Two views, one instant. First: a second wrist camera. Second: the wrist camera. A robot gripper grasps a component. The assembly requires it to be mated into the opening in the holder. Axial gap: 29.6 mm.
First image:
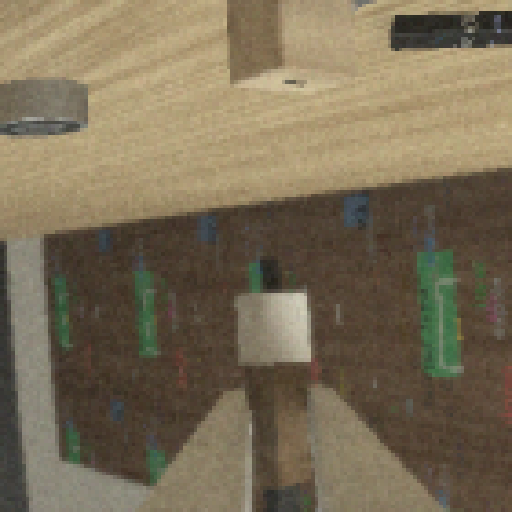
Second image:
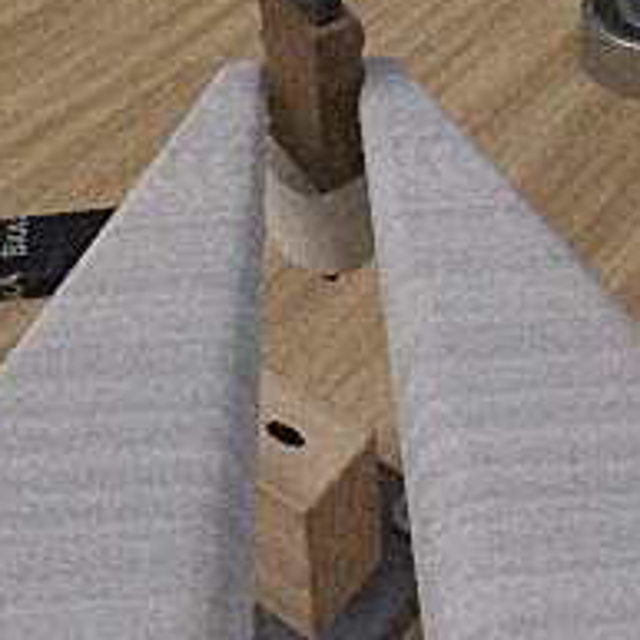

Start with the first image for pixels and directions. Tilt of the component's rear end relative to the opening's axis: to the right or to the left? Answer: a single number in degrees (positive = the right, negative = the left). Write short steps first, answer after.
Leading end at [270, 259]
30 mm back along its center line: [280, 445]
If it were straight, that would be at [282, 441]
The difference has a component of 1.8 px to the left
At about 6.17 px/mm, that's 1.8 / 6.17 = 0.3 mm
Its rear end leans asin(0.3 / 30) = 1° that way, so its leading end points to the right
Answer: -1
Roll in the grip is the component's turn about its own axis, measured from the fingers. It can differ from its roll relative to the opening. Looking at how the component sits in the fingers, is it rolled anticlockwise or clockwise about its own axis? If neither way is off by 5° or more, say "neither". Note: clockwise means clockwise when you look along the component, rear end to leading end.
anticlockwise
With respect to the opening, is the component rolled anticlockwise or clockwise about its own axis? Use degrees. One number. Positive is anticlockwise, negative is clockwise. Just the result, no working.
-20
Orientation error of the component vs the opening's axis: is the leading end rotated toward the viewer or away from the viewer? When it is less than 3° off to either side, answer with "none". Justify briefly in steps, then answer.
If it were straight, the component would be seen about 90° from end-on
It's seen about 82° from end-on
Its rear end leans 90 - 82 = 8° toward the viewer, so its leading end points away from the viewer
Answer: away
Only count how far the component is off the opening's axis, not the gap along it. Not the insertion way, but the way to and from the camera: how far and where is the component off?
4.5 mm too close to the camera
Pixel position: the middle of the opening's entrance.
[294, 83]
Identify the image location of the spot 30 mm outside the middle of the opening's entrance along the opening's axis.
[305, 259]
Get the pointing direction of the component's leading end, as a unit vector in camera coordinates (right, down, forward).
[-0.05, -0.99, 0.13]
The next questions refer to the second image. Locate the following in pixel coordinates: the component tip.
[322, 265]
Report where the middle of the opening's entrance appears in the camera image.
[285, 434]
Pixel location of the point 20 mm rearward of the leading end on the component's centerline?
[316, 129]
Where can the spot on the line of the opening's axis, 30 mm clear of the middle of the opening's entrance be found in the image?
[267, 237]
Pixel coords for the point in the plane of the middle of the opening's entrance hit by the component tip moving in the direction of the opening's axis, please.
[336, 461]
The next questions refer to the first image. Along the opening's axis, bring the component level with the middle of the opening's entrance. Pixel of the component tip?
[259, 79]
